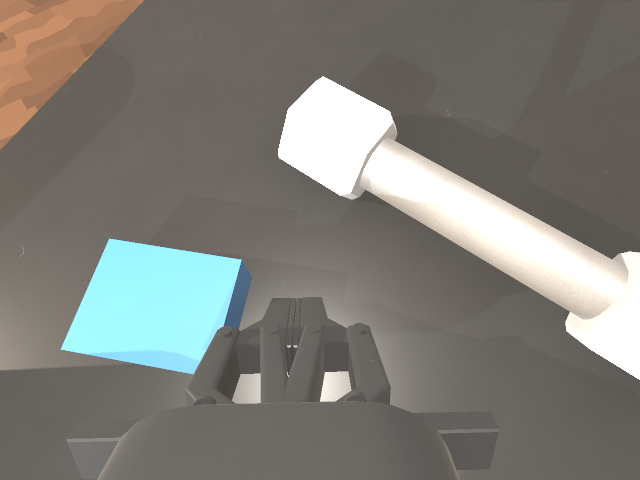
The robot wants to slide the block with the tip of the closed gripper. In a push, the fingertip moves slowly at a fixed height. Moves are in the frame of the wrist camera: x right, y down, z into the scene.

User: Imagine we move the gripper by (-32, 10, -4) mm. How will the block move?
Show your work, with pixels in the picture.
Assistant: The push goes from (297, 310) to (215, 339).
In the picture, it goes mostly left.
The center of mass is at (167, 309).
The push's line passes below the center of mass.
Pushing left, below the center of mass, turns it clockwise.
Answer: It slides, and turns clockwise by about 40° (seen from above).
